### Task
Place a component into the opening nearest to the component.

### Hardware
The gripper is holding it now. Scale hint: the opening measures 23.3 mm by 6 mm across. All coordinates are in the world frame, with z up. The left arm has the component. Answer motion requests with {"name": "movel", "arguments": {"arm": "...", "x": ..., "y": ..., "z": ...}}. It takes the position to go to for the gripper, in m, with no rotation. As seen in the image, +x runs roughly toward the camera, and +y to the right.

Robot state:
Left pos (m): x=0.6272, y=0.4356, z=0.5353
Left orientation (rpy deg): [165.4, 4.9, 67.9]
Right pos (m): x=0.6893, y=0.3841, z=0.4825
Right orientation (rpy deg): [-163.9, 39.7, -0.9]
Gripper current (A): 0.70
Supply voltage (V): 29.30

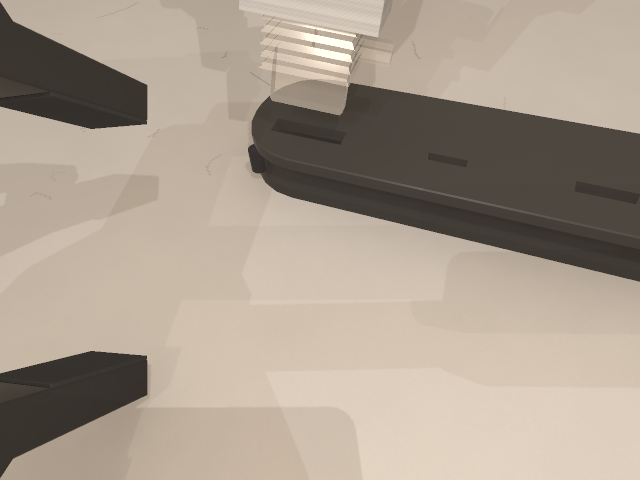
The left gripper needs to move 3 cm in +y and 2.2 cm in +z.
{"name": "movel", "arguments": {"arm": "left", "x": 0.6272, "y": 0.4656, "z": 0.5573}}
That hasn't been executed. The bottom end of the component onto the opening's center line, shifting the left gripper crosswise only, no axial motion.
{"name": "movel", "arguments": {"arm": "left", "x": 0.6256, "y": 0.4349, "z": 0.5353}}
